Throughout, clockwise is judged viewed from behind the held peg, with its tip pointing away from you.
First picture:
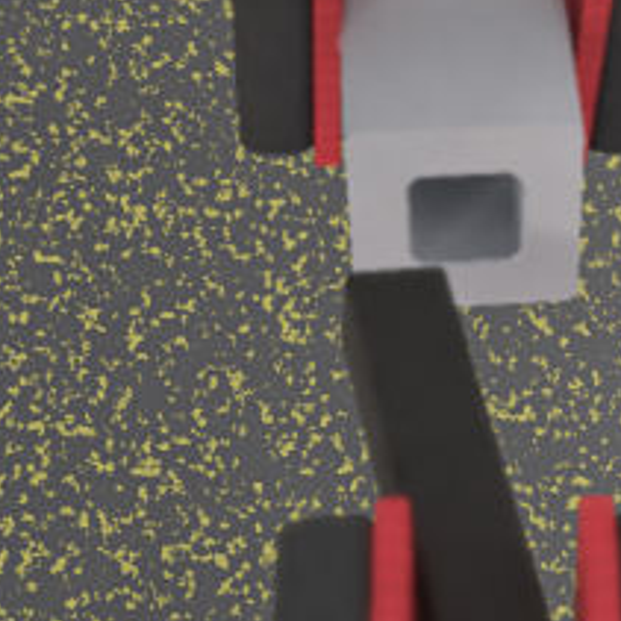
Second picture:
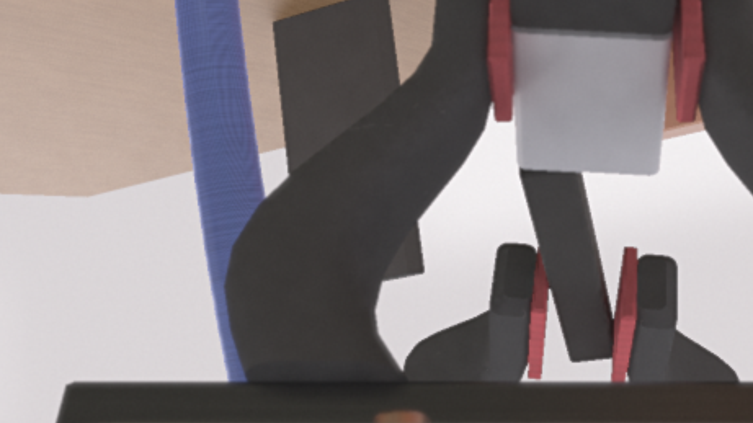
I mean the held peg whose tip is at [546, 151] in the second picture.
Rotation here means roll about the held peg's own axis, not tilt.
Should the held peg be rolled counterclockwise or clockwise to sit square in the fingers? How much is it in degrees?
counterclockwise, 6 degrees
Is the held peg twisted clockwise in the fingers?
yes
